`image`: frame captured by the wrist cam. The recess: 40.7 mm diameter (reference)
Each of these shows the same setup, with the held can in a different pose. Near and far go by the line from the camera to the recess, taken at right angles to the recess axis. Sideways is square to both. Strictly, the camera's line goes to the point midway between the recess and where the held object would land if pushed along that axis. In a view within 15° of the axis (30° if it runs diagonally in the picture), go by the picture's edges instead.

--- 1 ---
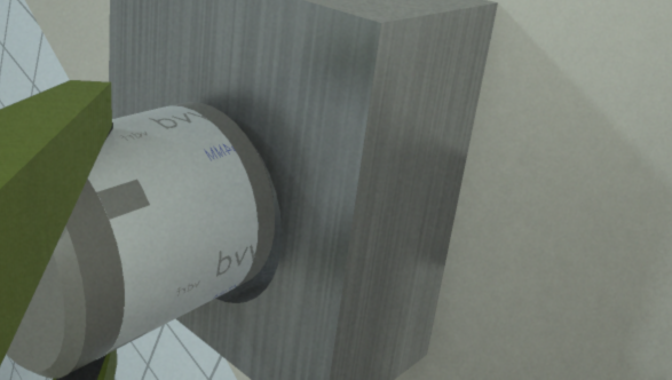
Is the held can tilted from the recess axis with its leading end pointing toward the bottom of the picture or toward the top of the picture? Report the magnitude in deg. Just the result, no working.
Up, 1°

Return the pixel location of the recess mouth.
(208, 204)

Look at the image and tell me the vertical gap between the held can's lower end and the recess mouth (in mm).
1.8 mm

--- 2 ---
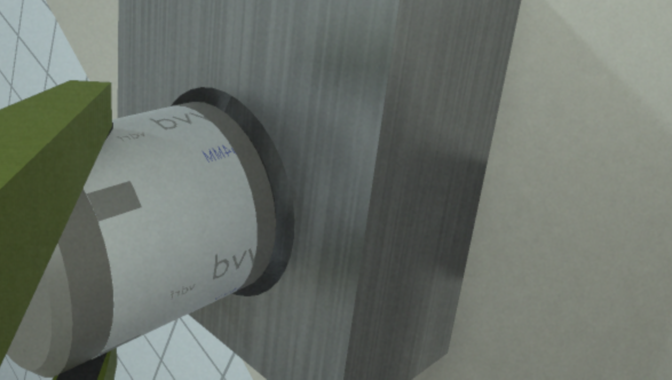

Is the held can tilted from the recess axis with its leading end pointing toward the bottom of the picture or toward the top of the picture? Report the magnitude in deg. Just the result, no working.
0°

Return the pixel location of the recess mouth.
(218, 192)

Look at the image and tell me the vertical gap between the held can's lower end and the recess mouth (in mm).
0.2 mm

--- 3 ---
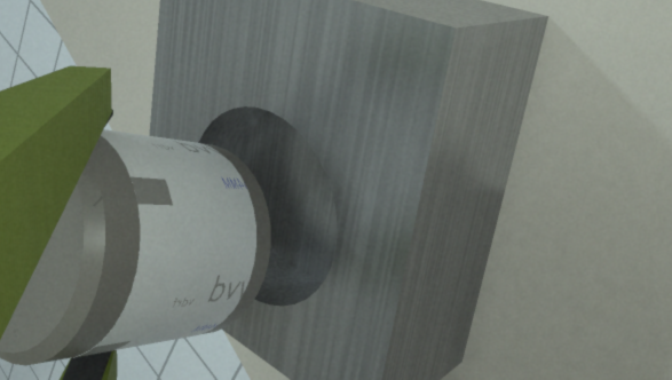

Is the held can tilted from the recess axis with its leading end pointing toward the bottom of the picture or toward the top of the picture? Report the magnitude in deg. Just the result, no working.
Down, 13°

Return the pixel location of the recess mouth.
(257, 206)

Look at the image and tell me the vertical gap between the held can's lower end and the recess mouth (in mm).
10.7 mm

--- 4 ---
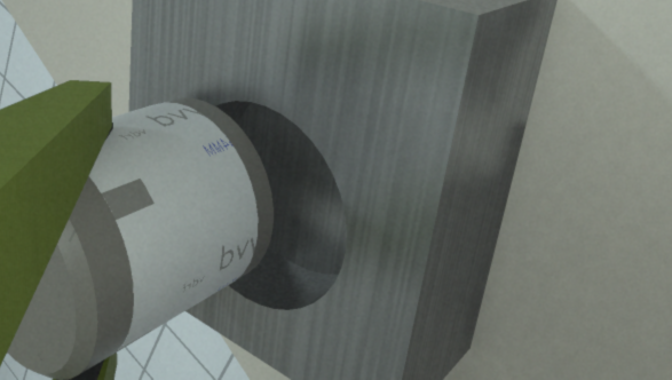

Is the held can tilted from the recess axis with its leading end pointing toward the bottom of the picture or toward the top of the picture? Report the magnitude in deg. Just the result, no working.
0°

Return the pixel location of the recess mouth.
(255, 207)

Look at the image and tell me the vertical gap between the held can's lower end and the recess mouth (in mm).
1.6 mm

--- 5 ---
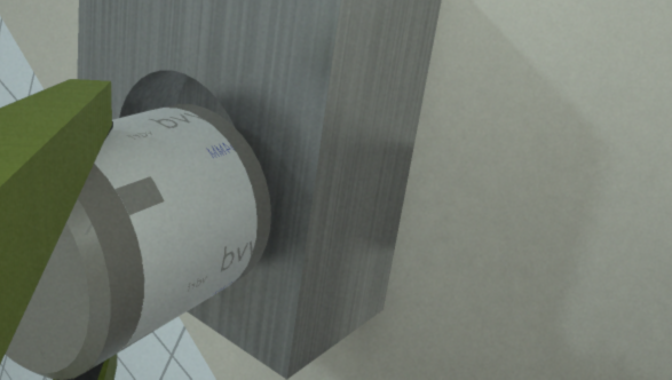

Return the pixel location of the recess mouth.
(177, 166)

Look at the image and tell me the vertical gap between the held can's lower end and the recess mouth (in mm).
3.9 mm
